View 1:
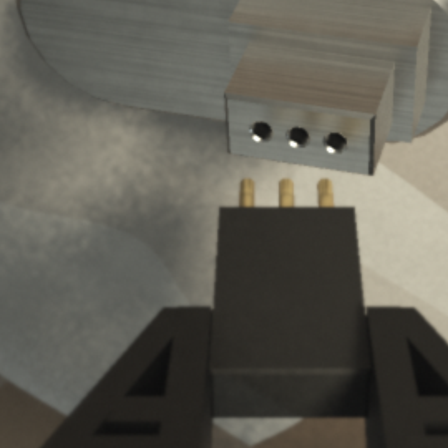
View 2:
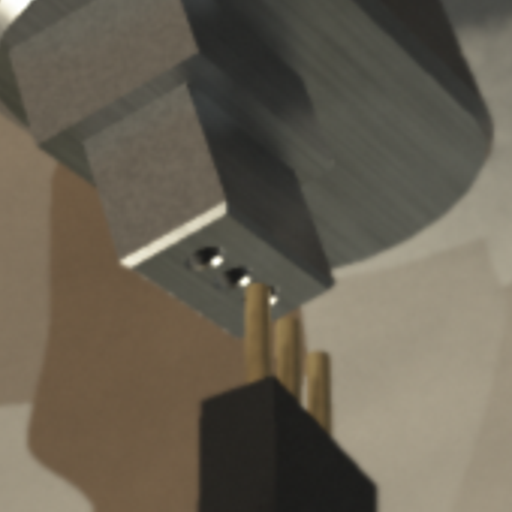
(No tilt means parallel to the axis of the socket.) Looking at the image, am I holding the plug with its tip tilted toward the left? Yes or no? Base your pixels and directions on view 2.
No
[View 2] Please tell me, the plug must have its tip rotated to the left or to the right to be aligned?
To the left.
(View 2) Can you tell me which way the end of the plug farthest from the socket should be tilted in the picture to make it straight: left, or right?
Right
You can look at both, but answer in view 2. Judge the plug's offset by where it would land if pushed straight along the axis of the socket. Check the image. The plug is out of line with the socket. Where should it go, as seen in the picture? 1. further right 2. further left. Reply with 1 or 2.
2
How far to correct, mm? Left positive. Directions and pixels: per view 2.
2.1 mm
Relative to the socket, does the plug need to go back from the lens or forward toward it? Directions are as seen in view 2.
Back from the lens, 0.7 mm.
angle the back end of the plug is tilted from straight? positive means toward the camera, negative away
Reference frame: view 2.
+12°
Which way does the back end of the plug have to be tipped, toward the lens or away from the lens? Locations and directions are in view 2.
Away from the lens
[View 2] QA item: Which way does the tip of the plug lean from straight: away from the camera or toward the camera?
The tip leans 12° away from the camera.
